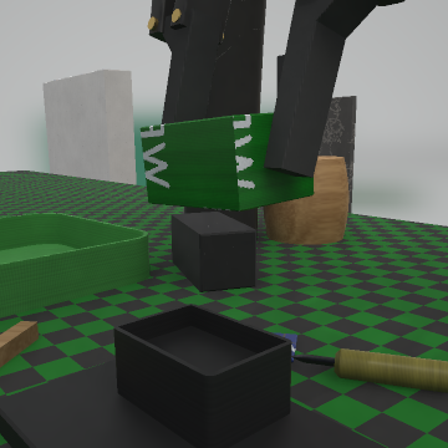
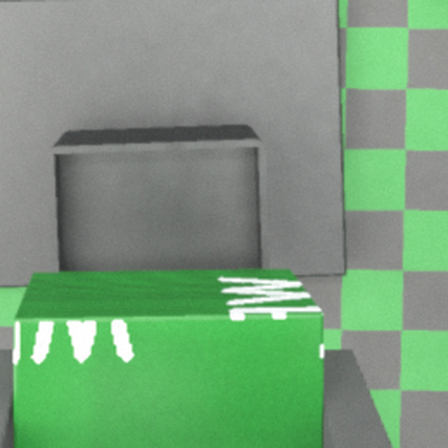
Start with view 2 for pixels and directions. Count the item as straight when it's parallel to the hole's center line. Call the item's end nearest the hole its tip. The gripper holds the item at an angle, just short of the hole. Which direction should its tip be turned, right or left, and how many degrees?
Right, 2.7 degrees
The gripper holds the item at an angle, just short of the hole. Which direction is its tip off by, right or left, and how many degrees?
Left, 2.7 degrees
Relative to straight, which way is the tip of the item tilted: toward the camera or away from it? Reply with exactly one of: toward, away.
away
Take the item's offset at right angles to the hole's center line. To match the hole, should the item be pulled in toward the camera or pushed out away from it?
Pulled in
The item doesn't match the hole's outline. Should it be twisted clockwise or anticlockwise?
anticlockwise
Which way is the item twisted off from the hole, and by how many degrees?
Clockwise, 2.1°
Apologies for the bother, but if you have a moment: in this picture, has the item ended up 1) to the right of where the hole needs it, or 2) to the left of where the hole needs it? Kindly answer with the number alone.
1
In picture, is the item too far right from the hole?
Yes
